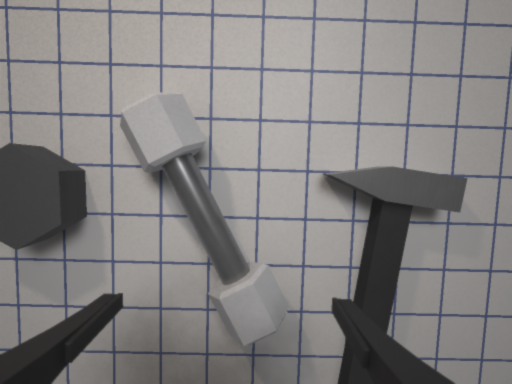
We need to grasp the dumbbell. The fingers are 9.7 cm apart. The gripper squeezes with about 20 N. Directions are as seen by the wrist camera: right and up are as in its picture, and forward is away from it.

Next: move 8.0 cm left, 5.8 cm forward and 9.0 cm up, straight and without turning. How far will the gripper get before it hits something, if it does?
All the way

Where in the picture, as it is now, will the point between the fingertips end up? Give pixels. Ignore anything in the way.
(116, 133)

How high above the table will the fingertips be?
4.5 cm
